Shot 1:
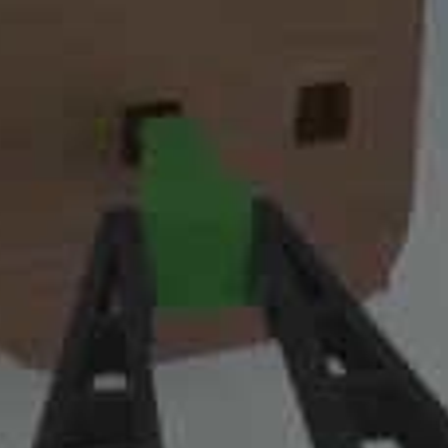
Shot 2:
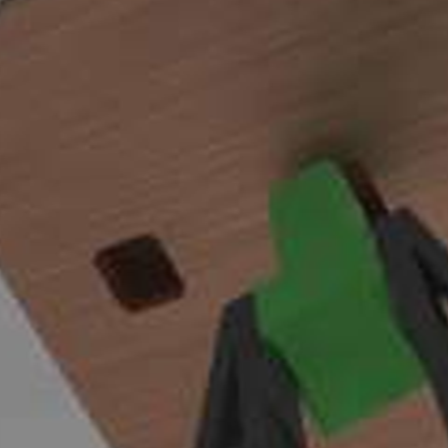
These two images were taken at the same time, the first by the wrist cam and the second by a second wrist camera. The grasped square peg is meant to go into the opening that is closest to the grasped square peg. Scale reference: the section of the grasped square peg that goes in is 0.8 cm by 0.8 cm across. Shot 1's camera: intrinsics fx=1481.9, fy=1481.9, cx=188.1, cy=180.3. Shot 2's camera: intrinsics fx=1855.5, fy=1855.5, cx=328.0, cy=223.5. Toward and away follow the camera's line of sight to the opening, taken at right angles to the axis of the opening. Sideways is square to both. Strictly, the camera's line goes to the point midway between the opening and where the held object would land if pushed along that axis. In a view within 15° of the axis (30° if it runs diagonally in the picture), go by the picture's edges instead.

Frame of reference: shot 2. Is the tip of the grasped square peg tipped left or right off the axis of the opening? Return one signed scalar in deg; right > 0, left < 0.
-12.0

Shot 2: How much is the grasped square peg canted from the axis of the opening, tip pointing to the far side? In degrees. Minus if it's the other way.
16.0

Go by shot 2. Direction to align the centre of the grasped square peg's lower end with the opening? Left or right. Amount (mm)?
Right, 2.2 mm

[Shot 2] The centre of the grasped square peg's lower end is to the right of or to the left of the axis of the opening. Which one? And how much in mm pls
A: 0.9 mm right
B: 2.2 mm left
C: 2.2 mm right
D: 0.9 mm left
B
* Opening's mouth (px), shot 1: (152, 133)
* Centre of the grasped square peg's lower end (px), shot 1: (172, 146)
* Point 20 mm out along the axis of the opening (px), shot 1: (220, 176)
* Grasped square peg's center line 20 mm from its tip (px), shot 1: (184, 199)
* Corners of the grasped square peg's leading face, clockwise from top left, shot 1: (139, 118), (202, 114), (204, 174), (142, 178)
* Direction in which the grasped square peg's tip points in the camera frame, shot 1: [-0.08, -0.33, 0.94]
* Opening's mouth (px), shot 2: (341, 202)
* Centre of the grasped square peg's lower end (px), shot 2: (315, 207)
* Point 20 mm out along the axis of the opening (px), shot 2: (297, 301)
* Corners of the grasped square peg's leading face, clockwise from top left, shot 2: (262, 194), (330, 155), (368, 220), (300, 257)
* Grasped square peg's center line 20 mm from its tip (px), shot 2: (332, 276)
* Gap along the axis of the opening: 2.2 mm
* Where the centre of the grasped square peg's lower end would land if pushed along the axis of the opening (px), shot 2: (320, 197)
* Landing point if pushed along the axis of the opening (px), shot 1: (165, 142)

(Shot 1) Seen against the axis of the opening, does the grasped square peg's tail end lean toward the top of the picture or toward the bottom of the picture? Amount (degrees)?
Down, 1.2°
